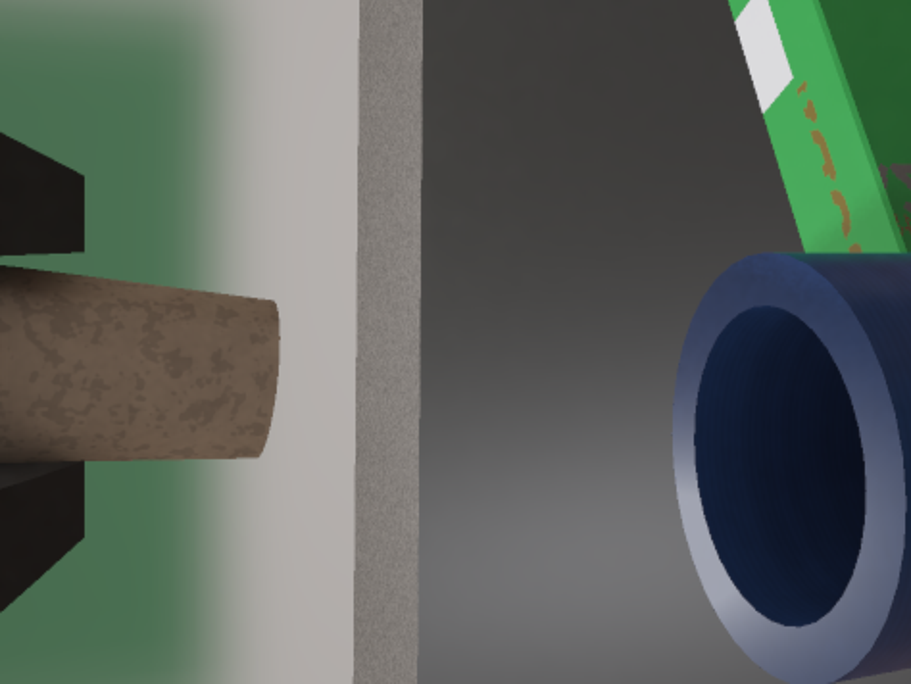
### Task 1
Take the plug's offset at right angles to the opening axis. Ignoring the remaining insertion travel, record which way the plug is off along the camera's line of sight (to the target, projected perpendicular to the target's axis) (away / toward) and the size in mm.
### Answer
Away, 55 mm

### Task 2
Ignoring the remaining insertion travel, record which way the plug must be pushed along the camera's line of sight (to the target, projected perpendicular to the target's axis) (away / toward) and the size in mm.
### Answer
Toward, 55 mm

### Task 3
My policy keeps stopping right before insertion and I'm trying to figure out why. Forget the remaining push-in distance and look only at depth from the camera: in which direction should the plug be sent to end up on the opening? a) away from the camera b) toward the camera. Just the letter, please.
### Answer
b

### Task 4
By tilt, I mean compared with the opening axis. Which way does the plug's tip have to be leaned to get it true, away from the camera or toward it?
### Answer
Toward

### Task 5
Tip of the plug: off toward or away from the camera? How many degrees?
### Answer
Away, 2°

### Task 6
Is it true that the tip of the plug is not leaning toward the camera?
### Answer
Yes

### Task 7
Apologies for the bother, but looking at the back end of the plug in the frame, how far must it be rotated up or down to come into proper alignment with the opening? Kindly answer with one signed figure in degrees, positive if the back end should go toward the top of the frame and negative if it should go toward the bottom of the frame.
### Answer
-6°

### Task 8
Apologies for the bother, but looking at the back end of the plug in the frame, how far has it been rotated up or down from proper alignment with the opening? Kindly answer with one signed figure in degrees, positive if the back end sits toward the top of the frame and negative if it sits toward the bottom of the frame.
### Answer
+6°

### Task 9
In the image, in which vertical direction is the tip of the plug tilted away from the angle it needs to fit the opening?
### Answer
Down

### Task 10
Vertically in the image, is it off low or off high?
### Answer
High
